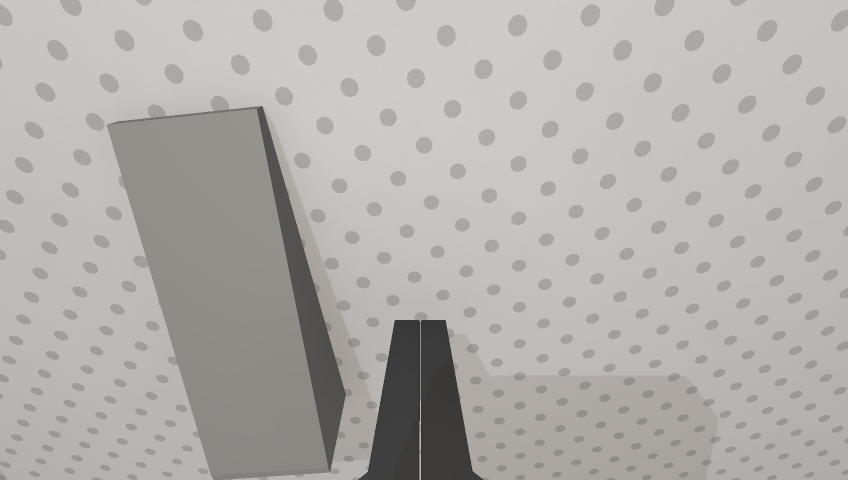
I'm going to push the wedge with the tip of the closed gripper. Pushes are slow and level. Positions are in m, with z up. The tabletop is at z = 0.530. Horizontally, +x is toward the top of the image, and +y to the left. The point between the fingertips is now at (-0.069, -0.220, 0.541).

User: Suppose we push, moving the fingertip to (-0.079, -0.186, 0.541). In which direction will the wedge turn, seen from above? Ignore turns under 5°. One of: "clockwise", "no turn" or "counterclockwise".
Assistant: clockwise

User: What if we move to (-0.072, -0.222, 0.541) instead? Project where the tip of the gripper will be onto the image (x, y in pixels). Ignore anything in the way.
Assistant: (429, 346)
